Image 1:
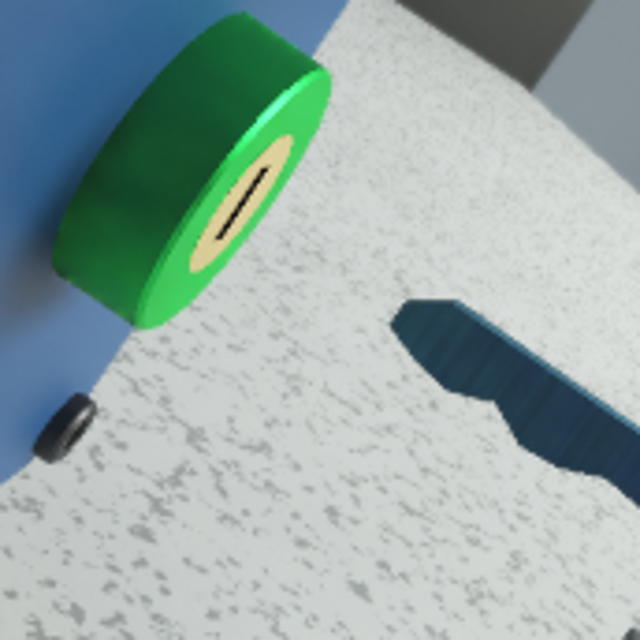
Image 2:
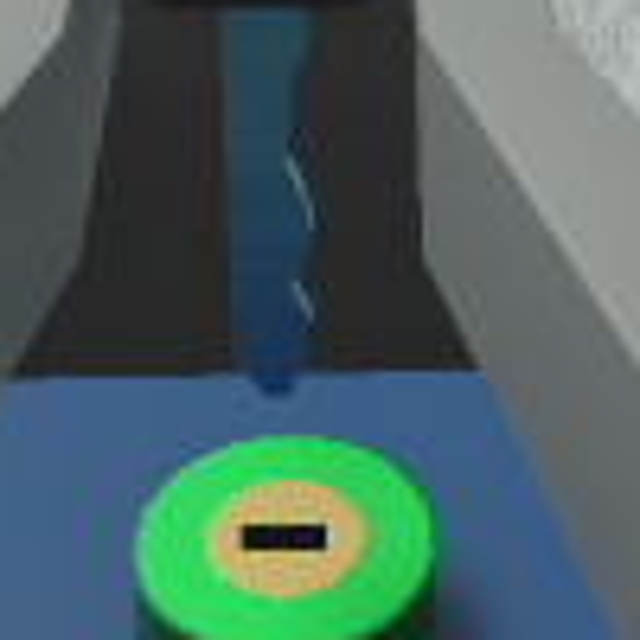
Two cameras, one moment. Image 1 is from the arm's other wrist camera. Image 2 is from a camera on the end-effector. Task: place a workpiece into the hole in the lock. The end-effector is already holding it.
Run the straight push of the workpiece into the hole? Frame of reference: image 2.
Yes. It's lined up and straight, so push it straight in.
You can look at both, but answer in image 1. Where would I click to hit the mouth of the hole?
(241, 203)
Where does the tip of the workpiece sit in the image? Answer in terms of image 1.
(397, 312)
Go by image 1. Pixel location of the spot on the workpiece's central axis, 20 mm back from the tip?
(613, 462)
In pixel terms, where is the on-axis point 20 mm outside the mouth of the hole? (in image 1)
(462, 357)
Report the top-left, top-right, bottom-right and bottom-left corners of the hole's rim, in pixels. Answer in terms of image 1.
(260, 167), (270, 165), (222, 238), (211, 242)
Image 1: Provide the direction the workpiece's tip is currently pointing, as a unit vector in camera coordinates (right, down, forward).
[-0.81, -0.57, -0.10]
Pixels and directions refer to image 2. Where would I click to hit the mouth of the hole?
(283, 537)
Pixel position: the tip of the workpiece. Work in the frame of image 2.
(278, 385)
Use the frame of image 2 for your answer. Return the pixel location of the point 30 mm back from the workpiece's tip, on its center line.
(265, 38)
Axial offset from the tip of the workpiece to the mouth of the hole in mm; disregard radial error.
14.1 mm
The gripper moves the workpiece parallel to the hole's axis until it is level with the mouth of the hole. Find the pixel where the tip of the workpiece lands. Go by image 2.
(283, 537)
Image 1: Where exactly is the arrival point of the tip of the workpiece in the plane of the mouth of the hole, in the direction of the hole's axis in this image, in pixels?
(241, 203)
